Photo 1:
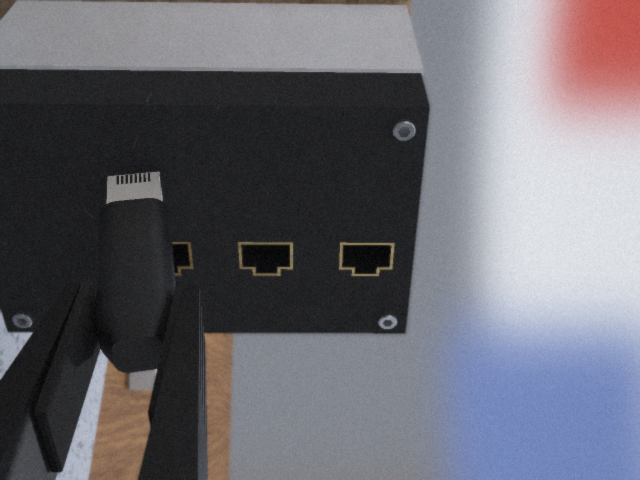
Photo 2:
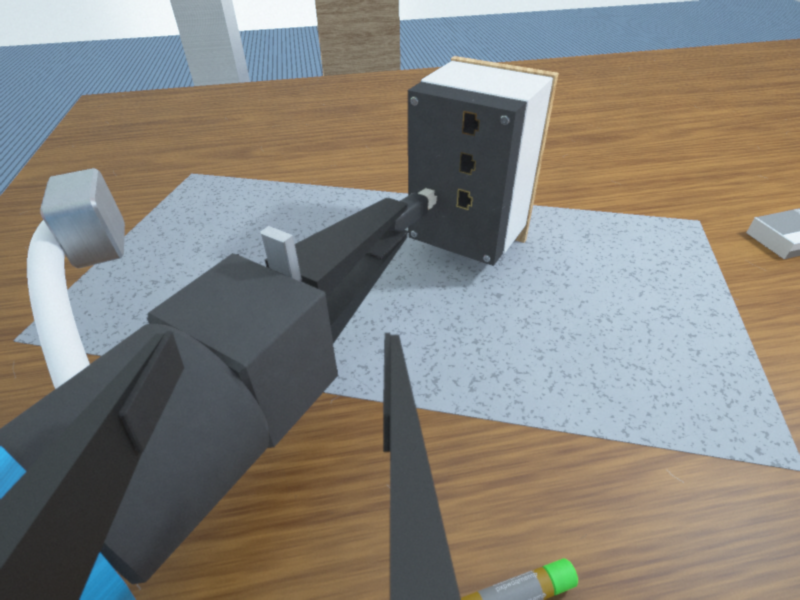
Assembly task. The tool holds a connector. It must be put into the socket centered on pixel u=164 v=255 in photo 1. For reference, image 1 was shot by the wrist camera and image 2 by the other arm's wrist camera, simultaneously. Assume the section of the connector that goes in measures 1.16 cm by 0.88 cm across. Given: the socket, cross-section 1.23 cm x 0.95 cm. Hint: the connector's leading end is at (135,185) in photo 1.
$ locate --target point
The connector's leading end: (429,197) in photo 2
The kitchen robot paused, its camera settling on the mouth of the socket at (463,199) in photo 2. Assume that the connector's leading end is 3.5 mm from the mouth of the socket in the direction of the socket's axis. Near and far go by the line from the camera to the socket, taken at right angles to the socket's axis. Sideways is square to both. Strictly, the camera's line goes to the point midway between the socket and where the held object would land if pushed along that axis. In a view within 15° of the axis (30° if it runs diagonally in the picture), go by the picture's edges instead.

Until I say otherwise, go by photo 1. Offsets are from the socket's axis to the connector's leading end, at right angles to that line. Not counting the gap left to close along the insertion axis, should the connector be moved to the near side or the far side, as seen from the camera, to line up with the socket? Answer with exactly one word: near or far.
far
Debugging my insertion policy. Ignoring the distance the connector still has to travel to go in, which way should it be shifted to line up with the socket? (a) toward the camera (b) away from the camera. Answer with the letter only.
b
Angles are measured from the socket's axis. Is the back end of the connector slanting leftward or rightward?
It slants rightward.
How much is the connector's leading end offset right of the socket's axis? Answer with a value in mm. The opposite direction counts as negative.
-11.3
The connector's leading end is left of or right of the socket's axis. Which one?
left
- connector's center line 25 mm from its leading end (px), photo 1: (136,252)
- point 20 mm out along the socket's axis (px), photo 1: (151,308)
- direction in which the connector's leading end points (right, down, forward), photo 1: [-0.20, -0.61, 0.77]
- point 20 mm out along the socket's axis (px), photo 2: (449,213)
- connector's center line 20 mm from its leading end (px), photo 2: (415,206)
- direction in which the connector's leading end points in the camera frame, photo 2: [0.49, -0.44, 0.75]
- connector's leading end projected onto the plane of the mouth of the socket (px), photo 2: (431,195)
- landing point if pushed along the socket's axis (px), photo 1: (137,177)
